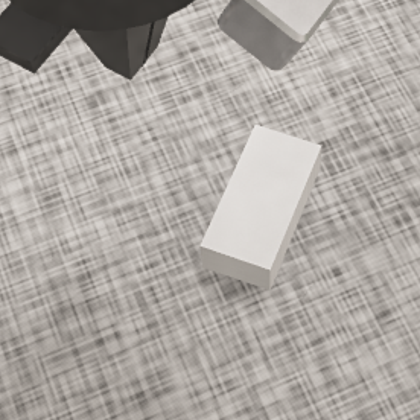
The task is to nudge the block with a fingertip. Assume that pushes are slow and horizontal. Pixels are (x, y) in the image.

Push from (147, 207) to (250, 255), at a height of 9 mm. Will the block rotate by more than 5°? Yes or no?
Yes
